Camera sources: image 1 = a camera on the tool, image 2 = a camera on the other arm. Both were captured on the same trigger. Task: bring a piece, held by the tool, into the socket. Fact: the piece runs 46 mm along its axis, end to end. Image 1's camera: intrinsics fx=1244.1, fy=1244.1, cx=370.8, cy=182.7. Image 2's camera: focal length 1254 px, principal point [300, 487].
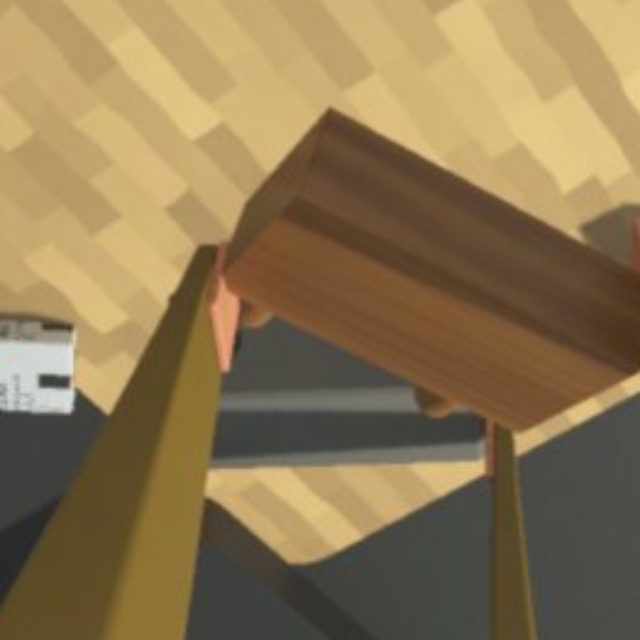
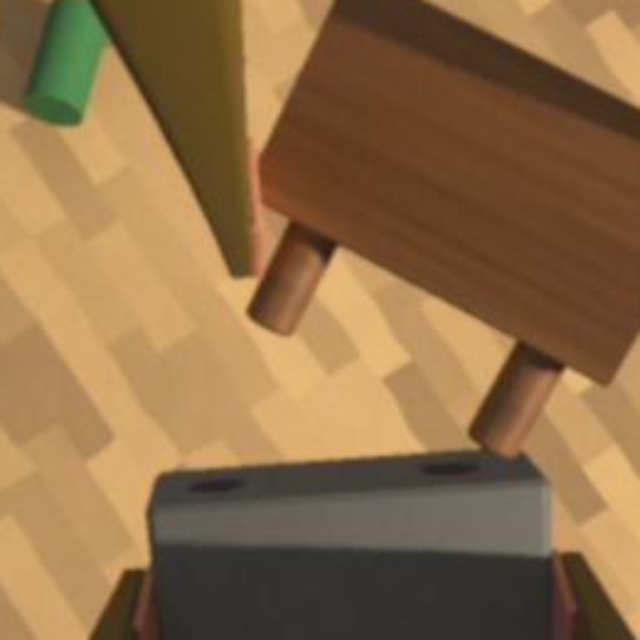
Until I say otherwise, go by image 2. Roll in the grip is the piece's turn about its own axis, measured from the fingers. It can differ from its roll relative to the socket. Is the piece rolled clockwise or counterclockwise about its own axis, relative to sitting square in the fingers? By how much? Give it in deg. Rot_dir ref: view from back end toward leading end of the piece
Clockwise, 18 deg
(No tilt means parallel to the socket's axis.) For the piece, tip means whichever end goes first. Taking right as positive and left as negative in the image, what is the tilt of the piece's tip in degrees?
-30°
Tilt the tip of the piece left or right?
Right
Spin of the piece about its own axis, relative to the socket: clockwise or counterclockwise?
Clockwise
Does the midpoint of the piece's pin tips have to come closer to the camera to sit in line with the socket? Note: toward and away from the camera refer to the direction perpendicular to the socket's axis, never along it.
No
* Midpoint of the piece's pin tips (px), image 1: [341, 352]
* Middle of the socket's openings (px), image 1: [313, 337]
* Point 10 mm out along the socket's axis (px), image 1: [307, 313]
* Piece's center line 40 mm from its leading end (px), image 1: [465, 257]
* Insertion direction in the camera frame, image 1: [0.07, 0.51, 0.86]
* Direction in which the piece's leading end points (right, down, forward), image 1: [-0.45, 0.43, 0.78]
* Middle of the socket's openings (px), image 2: [333, 475]
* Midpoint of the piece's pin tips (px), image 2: [376, 386]
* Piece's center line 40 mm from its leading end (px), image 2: [521, 112]
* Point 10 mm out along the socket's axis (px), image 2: [329, 408]
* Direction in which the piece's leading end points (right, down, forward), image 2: [-0.45, 0.86, 0.25]
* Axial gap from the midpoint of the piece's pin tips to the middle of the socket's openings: 15 mm
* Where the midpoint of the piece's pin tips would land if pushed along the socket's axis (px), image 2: [382, 489]
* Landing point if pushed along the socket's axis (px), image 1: [348, 385]
